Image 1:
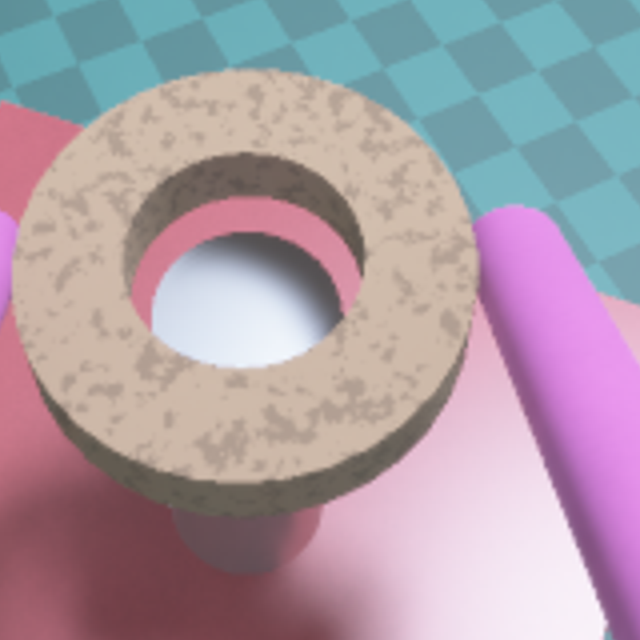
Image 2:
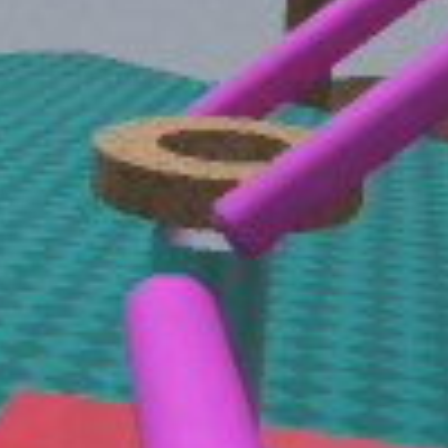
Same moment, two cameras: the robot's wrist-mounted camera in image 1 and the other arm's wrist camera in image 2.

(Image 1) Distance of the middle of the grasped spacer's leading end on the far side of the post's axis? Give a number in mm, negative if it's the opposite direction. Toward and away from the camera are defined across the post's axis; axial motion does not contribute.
-1
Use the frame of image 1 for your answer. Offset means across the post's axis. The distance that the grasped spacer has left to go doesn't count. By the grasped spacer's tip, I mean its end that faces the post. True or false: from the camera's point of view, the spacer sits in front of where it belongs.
True
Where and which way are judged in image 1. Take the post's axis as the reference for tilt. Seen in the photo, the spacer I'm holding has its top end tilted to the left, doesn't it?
Yes
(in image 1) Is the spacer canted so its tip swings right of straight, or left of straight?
Right
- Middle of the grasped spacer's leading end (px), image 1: (246, 296)
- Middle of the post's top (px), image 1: (247, 315)
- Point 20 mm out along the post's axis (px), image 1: (247, 216)
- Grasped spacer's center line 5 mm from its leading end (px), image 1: (244, 271)
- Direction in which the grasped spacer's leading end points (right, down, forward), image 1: [0.04, 0.66, 0.75]
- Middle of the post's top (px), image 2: (212, 234)
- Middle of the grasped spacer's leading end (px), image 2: (223, 194)
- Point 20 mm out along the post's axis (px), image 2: (220, 118)
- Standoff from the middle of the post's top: 7 mm
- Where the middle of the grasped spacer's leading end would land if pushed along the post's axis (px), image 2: (221, 234)
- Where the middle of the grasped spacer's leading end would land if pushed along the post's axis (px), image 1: (246, 328)
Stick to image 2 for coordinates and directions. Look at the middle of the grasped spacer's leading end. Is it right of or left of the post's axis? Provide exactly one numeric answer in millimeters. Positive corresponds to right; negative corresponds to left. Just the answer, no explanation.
+1
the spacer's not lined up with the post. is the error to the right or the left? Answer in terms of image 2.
to the right
